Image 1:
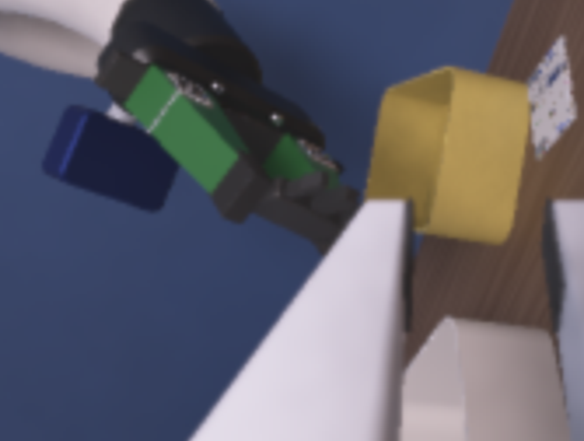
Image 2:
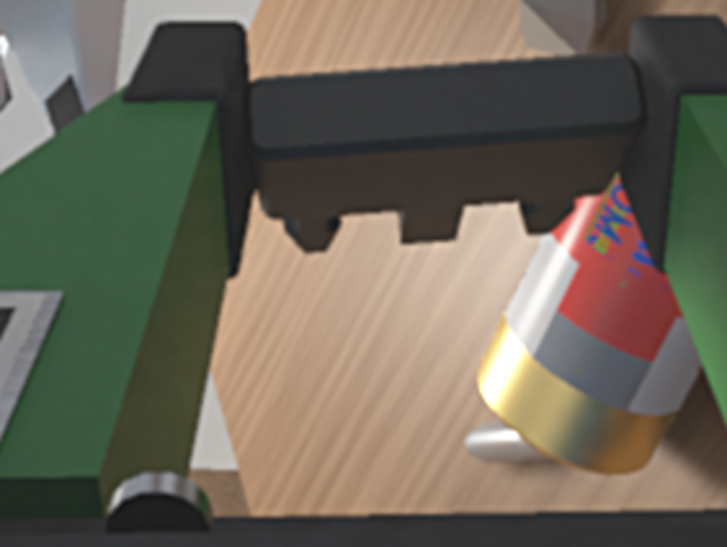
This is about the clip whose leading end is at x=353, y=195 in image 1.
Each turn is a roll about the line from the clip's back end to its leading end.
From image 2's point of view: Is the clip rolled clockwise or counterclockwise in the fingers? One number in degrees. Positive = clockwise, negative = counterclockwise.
-4
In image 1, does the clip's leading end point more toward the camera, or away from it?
Toward
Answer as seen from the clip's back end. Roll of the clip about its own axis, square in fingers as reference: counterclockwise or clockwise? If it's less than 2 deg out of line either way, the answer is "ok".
Counterclockwise
